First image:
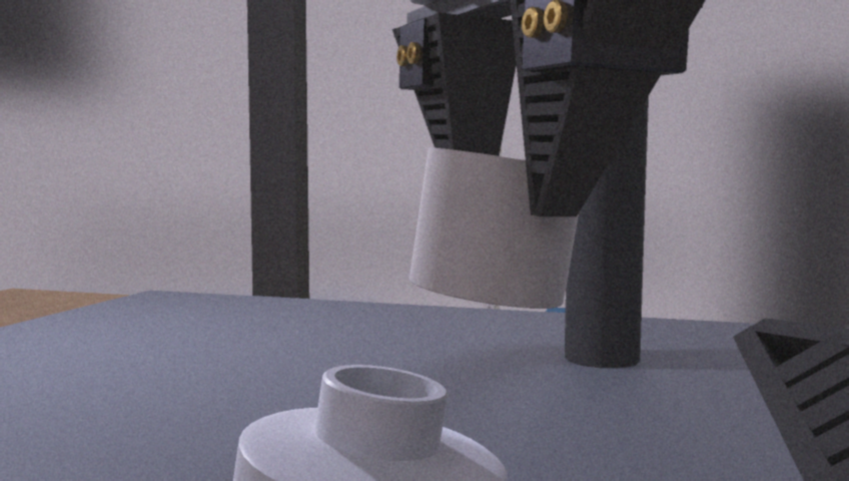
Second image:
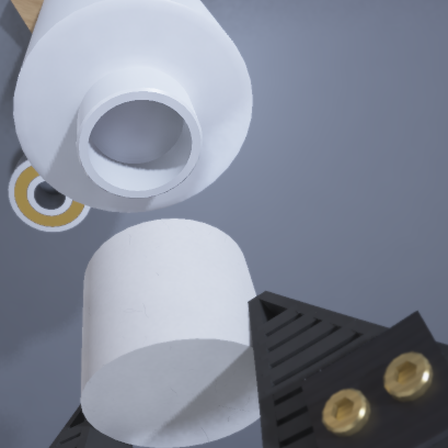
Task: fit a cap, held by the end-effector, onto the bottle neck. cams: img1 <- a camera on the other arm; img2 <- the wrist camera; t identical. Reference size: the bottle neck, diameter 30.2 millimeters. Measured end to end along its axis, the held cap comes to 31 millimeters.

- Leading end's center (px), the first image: [485, 290]
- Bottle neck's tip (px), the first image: [386, 381]
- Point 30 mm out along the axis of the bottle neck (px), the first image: [405, 258]
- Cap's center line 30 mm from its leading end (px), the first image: [505, 162]
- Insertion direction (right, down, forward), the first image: [-0.16, 0.98, 0.07]
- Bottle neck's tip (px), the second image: [140, 147]
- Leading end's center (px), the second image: [166, 283]
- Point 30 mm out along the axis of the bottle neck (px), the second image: [153, 226]
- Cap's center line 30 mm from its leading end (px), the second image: [181, 397]
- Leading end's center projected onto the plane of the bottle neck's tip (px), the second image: [154, 213]
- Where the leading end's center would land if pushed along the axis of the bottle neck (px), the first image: [467, 397]
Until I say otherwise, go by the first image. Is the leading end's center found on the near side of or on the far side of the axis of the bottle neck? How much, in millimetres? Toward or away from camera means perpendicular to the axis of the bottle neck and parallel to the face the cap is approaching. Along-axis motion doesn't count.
Near side, 2 mm
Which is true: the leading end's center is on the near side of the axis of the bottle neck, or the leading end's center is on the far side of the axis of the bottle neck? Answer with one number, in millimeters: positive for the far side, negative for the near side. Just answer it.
-2
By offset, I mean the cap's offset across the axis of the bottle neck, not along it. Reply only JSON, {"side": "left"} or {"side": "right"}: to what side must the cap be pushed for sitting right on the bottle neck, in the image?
{"side": "left"}
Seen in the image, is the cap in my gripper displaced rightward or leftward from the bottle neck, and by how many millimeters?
Rightward, 20 mm
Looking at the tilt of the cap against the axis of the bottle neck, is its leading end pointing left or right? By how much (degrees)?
Right, 0.6°
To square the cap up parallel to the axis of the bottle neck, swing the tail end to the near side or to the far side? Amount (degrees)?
Far side, 1.3°
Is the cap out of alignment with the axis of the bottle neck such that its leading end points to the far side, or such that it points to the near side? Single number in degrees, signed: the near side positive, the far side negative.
-1.3
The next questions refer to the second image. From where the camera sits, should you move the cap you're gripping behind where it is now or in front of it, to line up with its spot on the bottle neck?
In front
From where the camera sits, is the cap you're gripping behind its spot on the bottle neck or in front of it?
Behind
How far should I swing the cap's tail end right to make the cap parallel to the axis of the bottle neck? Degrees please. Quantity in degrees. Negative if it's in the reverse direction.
1.3
